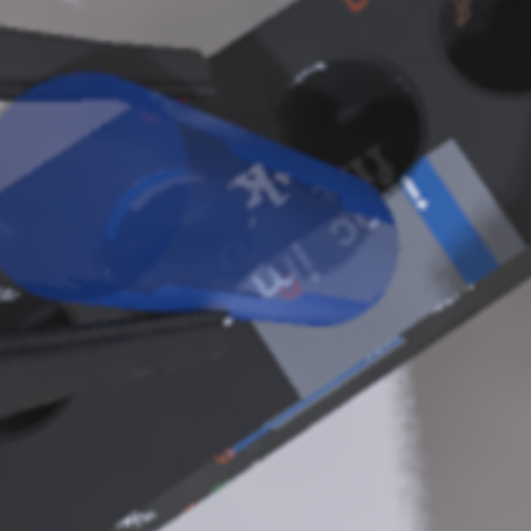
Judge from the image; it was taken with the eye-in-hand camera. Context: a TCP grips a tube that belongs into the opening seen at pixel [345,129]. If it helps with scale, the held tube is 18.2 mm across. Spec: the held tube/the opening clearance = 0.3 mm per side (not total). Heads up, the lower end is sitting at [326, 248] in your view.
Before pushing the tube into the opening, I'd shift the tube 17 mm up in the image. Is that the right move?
Not yet. Tilt the tube's tail end 9.4 deg right and 2.4 deg up in the image, pivoting on its lower end. Then make that move, and push it straight in.
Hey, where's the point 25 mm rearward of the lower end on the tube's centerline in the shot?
[248, 229]
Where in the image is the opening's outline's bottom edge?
[343, 202]
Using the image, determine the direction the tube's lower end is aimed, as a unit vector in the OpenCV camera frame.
[0.16, 0.13, 0.98]
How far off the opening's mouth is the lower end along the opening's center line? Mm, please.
Unclear from nearly end-on: probably 0 to 20 mm. A look from the side would help.
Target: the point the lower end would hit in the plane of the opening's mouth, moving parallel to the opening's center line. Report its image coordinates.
[340, 260]
